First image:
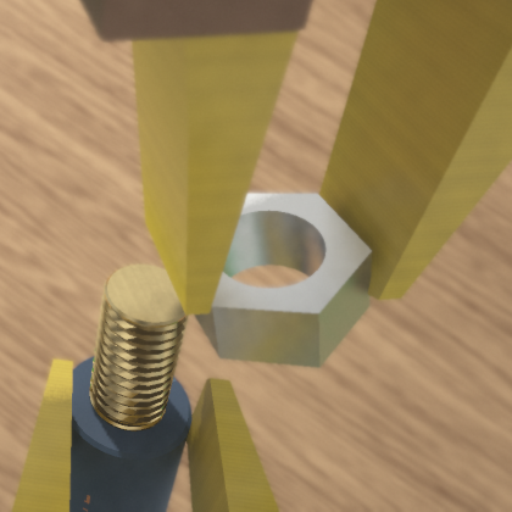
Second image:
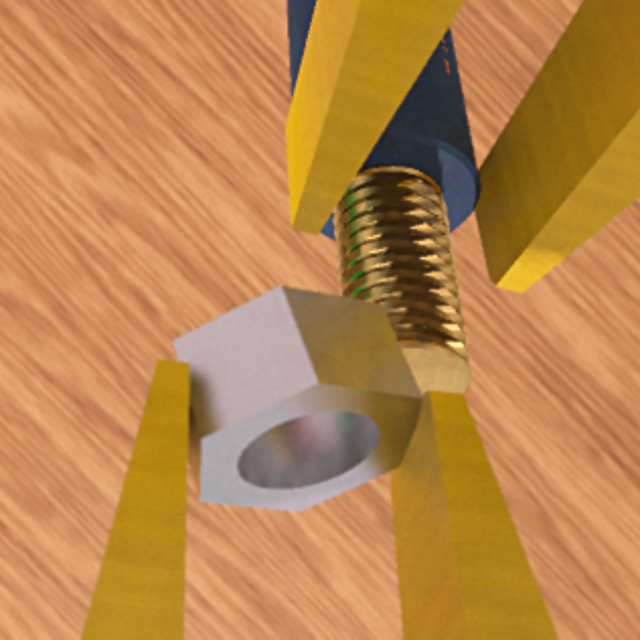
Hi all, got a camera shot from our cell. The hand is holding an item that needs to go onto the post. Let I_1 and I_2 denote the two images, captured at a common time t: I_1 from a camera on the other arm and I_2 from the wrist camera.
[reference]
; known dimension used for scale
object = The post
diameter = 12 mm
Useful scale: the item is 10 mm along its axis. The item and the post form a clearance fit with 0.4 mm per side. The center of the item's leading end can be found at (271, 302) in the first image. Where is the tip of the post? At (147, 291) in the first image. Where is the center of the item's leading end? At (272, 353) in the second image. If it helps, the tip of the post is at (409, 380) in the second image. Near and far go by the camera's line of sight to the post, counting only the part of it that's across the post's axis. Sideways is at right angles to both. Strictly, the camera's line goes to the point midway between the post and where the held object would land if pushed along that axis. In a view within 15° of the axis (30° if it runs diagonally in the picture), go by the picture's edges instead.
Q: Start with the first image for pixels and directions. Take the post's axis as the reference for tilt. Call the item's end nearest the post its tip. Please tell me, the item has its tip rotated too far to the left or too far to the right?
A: Too far to the right.

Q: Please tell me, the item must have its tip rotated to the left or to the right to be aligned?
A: To the left.

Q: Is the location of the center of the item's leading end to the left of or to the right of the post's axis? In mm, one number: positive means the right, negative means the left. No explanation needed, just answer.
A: 15.2

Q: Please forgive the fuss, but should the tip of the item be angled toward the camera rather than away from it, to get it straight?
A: Yes

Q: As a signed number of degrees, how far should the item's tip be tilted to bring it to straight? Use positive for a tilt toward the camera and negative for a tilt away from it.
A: +8°
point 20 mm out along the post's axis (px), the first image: (170, 174)
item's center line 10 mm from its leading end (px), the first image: (267, 248)
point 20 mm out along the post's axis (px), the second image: (433, 581)
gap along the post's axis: 2.9 mm
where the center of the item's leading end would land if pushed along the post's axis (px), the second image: (272, 328)
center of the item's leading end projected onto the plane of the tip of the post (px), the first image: (266, 317)
